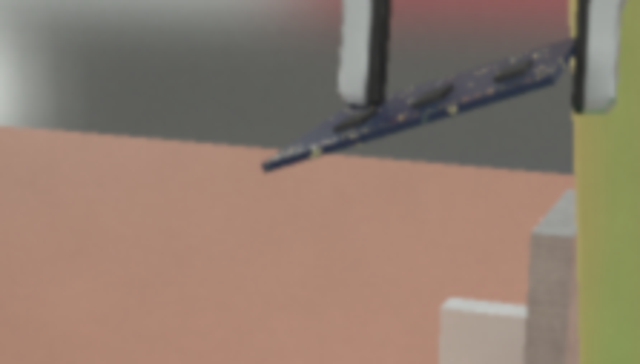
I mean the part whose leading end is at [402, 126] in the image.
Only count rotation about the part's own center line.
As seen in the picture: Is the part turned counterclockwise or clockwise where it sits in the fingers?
Counterclockwise
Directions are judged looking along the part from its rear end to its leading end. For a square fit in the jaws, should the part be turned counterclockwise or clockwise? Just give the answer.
Counterclockwise
